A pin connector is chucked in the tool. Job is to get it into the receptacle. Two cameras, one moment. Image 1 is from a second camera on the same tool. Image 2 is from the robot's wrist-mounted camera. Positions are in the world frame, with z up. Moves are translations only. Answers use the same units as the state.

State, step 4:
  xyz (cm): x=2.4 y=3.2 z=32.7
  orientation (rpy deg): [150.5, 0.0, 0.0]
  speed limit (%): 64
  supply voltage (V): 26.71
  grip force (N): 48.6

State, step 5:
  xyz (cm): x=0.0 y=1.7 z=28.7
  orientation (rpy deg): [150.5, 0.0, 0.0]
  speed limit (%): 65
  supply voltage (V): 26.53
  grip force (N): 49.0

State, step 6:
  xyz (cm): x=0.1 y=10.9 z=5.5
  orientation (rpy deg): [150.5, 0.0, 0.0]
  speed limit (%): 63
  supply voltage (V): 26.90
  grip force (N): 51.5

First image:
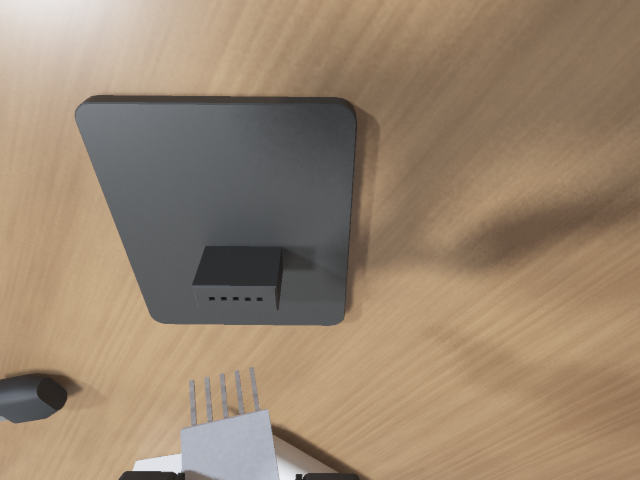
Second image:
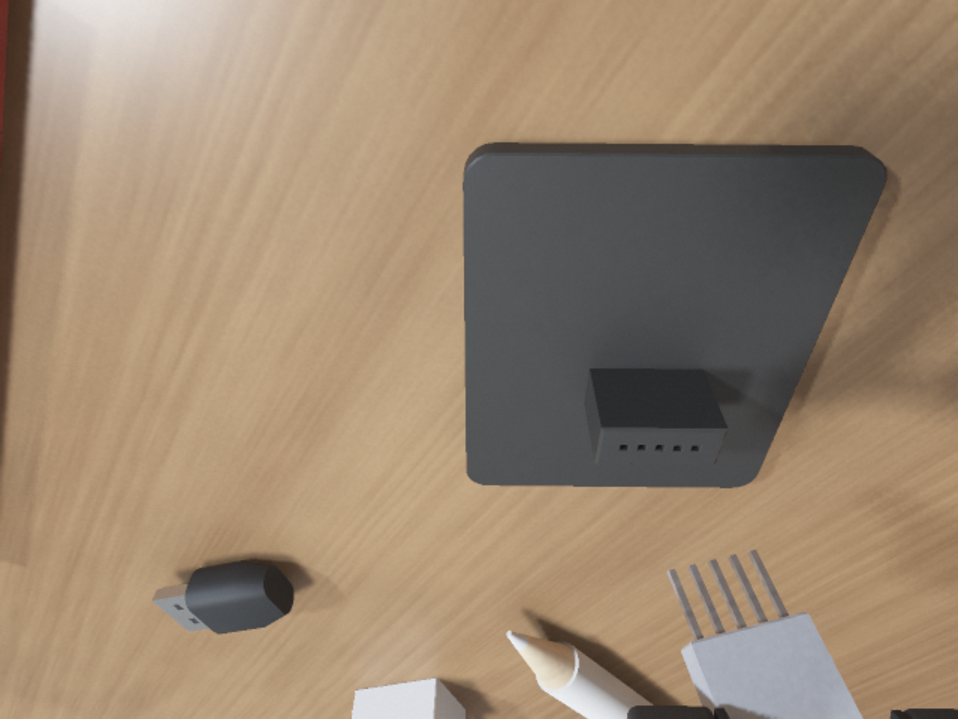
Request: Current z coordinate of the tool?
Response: 5.5
